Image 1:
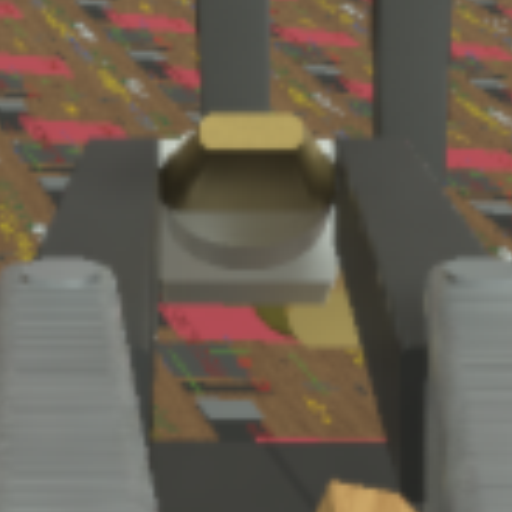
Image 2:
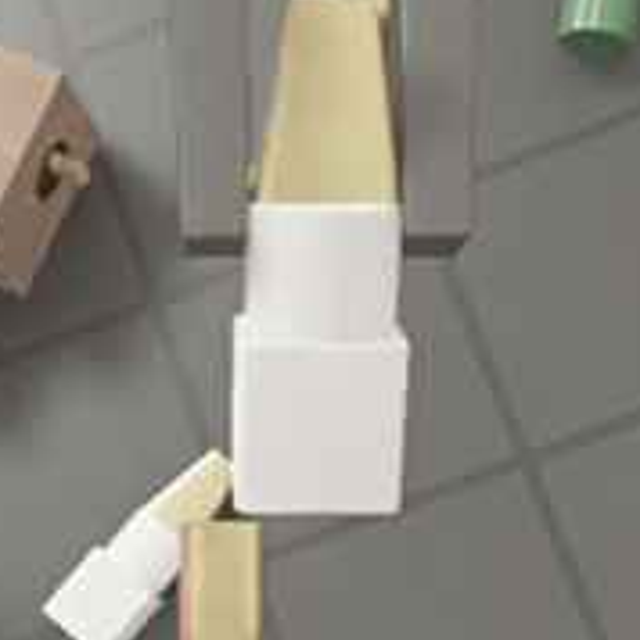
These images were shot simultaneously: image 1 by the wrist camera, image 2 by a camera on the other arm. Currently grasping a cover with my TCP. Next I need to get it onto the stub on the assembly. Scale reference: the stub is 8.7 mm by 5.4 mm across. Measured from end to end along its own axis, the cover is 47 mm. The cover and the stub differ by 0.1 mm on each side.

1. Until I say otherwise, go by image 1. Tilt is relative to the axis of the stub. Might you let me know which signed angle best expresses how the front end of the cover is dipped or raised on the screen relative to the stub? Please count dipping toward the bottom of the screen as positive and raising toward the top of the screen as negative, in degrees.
+17°
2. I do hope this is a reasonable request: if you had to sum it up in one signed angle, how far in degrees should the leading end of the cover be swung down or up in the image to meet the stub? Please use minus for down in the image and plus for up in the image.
+17°
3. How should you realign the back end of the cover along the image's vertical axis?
Tilt it down
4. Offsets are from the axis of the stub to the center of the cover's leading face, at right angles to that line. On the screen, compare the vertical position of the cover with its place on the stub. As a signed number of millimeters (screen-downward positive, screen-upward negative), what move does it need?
+8 mm
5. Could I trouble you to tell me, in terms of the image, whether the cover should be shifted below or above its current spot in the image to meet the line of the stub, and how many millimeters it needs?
Below, 8 mm
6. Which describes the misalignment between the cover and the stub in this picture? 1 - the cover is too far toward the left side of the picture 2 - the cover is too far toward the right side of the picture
1
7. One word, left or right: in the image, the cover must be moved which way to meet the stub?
right
